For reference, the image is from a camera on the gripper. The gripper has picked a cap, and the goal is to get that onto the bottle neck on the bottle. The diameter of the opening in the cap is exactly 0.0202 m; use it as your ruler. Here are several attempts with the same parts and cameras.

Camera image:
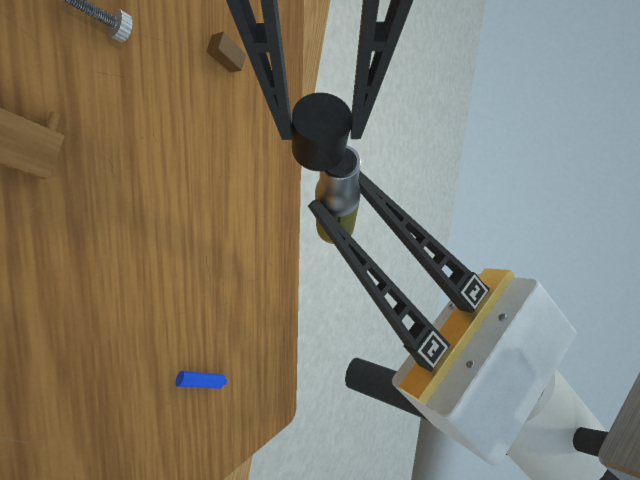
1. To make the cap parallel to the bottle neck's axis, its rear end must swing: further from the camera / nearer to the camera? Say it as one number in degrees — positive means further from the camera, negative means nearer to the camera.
1.2
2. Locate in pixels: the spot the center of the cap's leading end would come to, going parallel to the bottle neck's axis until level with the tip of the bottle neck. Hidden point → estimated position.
(318, 154)
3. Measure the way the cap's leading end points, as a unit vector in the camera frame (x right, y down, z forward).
[-0.08, 0.34, 0.94]

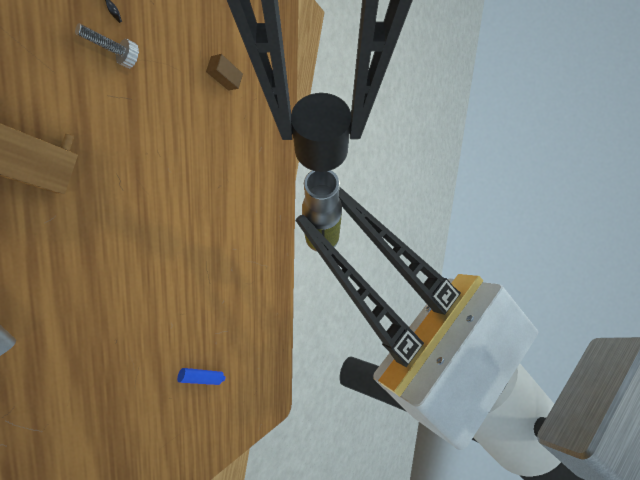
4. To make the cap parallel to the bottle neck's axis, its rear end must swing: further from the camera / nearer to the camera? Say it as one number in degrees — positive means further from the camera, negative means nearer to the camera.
0.0
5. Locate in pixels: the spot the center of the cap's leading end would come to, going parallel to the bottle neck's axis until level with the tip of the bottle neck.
(321, 183)
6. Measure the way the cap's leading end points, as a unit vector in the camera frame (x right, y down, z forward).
[0.01, 0.37, 0.93]

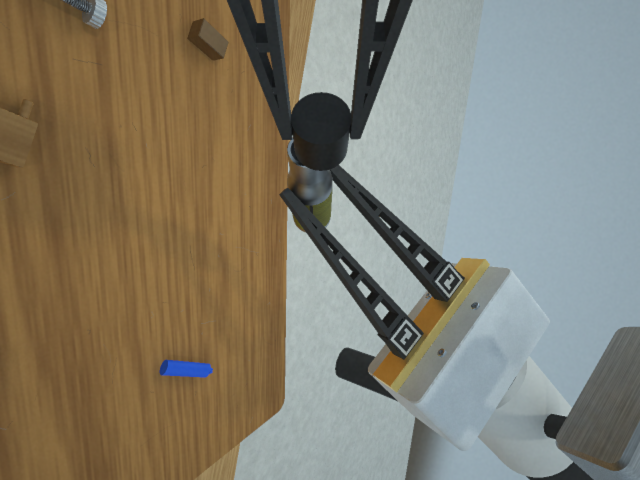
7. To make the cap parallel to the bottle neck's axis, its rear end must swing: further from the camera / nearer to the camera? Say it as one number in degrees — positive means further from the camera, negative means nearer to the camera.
3.2
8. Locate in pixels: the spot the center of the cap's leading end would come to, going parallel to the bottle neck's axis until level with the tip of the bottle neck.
(320, 149)
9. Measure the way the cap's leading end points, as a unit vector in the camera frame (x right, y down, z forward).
[0.00, 0.29, 0.96]

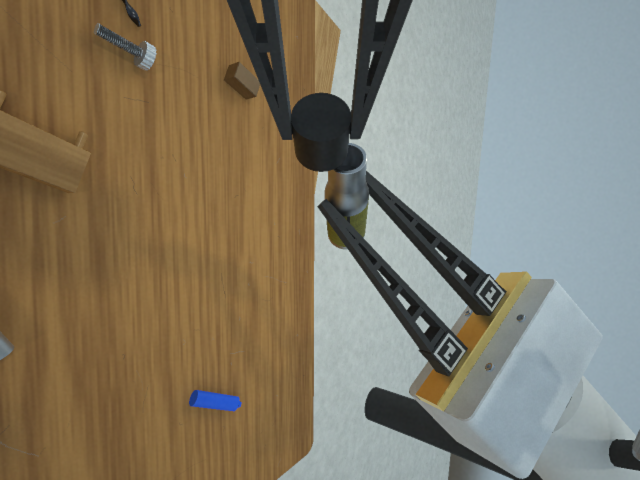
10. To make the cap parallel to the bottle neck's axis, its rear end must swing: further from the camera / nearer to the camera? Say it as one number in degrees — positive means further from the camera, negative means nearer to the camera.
5.8
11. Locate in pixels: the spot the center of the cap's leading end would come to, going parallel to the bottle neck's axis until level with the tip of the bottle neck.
(322, 162)
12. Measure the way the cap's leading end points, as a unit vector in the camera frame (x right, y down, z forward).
[0.01, 0.37, 0.93]

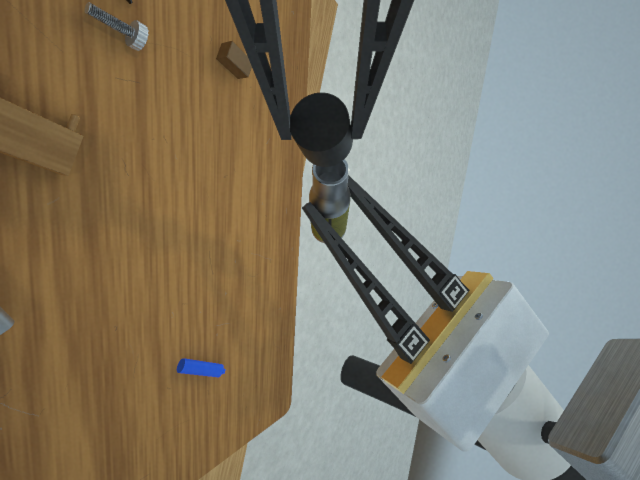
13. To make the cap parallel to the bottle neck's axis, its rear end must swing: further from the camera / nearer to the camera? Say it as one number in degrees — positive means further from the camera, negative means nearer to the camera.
16.9
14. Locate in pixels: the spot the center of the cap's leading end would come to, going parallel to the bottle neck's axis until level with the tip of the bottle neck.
(326, 168)
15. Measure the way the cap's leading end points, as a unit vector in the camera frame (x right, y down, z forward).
[0.15, 0.08, 0.99]

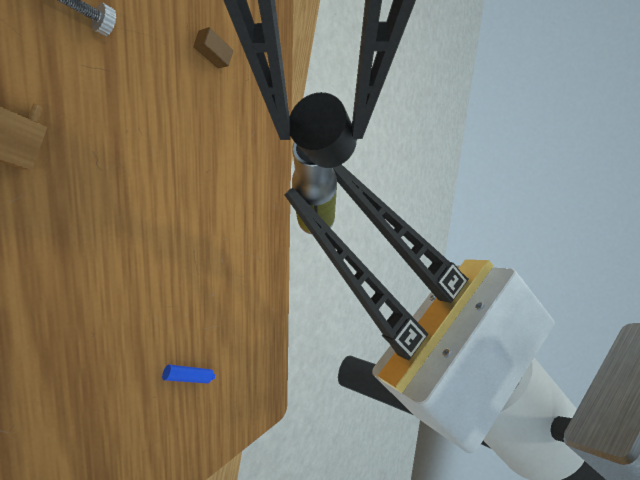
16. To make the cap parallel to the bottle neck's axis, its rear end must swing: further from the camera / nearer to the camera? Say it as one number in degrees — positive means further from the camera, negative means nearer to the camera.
13.5
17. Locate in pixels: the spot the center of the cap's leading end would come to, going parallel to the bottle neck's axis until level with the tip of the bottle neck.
(330, 148)
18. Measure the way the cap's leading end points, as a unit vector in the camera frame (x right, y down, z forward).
[0.28, 0.14, 0.95]

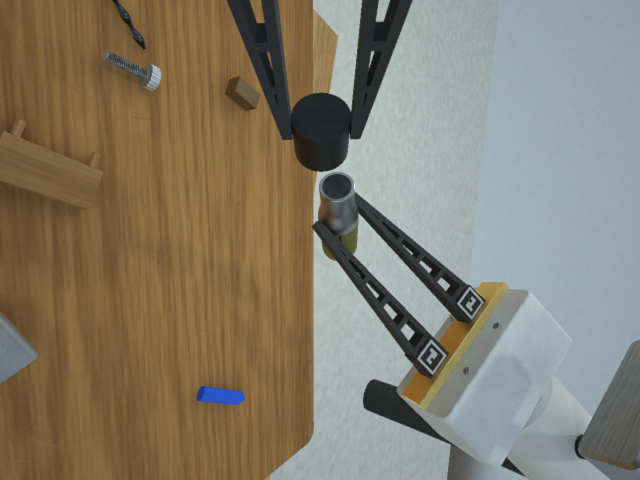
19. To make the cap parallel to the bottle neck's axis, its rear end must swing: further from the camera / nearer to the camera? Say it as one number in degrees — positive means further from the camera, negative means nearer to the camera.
4.2
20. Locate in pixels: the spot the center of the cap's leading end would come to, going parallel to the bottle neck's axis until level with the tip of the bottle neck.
(325, 187)
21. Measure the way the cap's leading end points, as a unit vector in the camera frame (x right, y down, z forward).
[0.01, 0.37, 0.93]

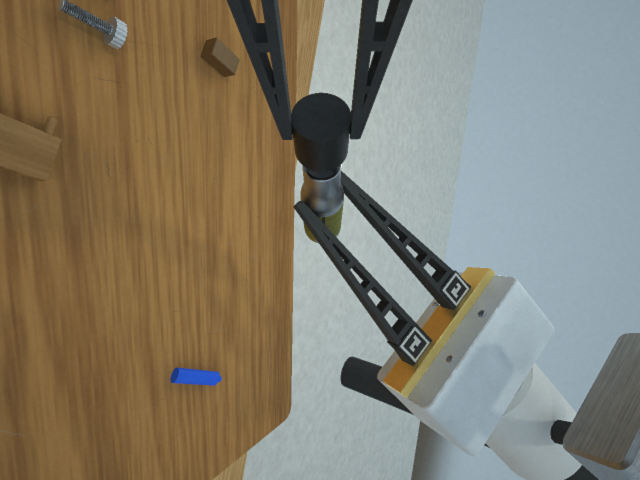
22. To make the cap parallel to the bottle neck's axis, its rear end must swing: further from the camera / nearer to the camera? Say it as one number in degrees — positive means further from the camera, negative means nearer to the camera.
0.1
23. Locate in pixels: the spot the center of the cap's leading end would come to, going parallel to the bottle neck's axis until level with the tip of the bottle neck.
(321, 164)
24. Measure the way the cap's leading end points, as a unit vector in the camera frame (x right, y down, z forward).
[0.01, 0.37, 0.93]
